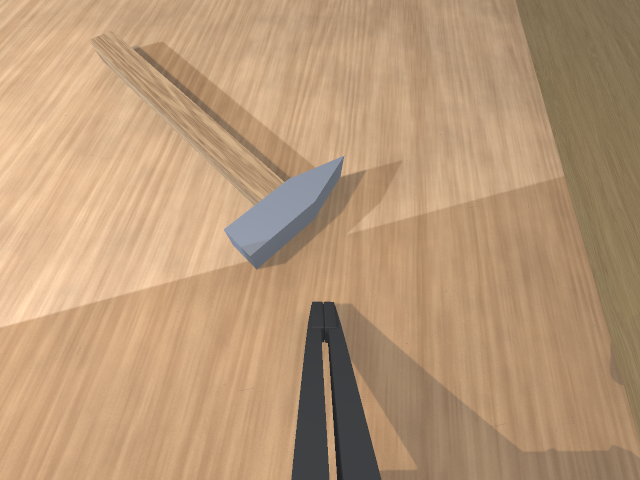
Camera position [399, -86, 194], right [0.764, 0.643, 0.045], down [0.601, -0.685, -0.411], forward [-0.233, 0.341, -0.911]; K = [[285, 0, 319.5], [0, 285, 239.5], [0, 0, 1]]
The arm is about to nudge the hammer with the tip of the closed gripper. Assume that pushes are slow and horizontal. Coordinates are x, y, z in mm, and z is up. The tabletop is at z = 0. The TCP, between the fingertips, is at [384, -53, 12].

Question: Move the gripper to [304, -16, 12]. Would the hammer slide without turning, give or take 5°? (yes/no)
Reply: yes
